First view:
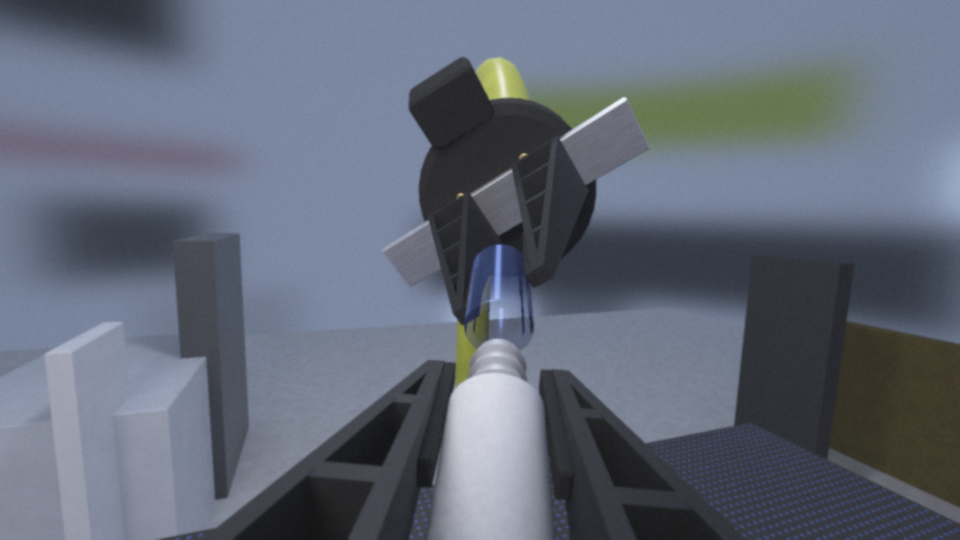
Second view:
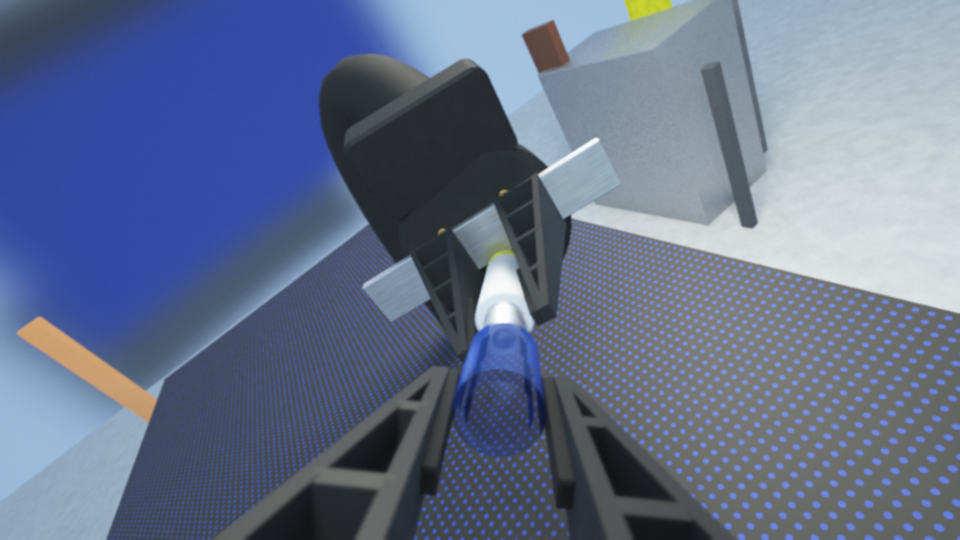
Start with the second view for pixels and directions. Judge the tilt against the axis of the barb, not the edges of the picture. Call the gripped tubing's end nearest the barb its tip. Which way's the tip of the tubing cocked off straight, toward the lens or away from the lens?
Away
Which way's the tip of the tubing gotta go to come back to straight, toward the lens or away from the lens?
Toward
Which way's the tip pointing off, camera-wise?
Away from the camera.
